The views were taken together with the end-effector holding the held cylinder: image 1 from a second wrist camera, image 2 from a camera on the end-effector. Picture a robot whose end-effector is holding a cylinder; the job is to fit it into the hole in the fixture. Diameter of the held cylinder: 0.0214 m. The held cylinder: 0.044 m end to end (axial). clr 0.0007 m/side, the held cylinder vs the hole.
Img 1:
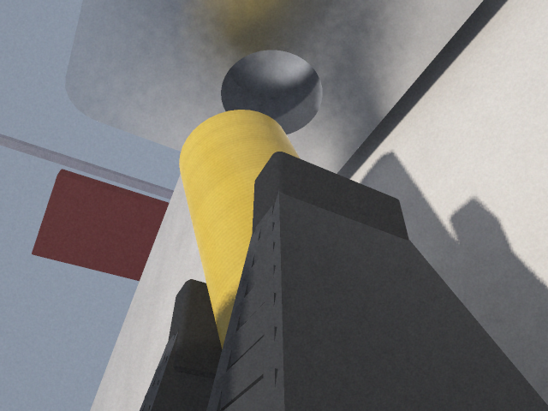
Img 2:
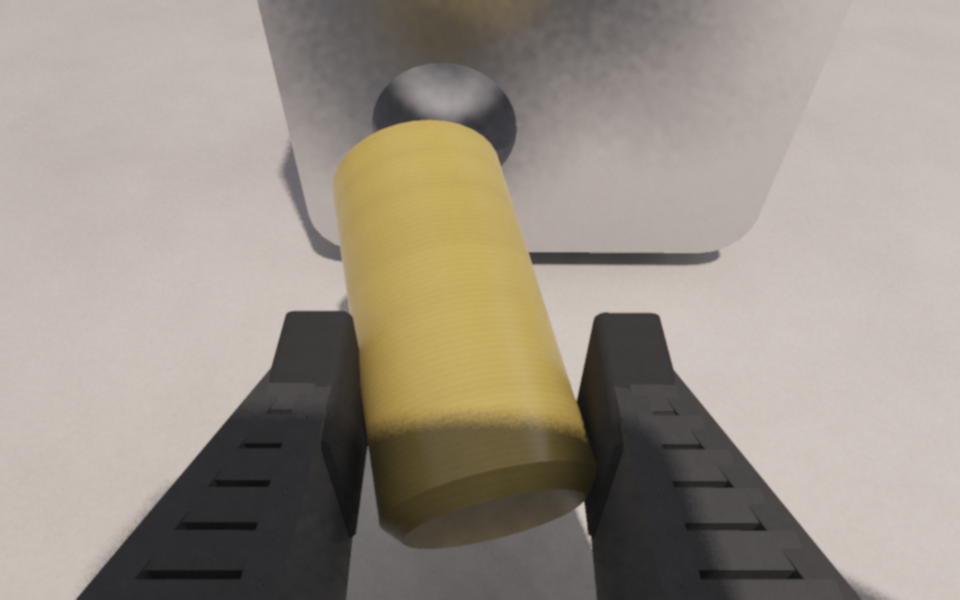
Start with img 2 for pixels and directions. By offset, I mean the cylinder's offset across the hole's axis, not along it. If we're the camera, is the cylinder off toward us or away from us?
toward us
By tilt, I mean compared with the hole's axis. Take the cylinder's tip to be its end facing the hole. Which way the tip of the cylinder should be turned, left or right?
It should be turned to the right.
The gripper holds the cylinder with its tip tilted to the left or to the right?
The tip is tilted to the left.
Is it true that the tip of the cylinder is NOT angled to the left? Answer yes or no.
no
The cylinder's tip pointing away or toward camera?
toward
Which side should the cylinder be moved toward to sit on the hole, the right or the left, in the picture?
right
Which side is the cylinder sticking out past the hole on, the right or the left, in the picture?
left
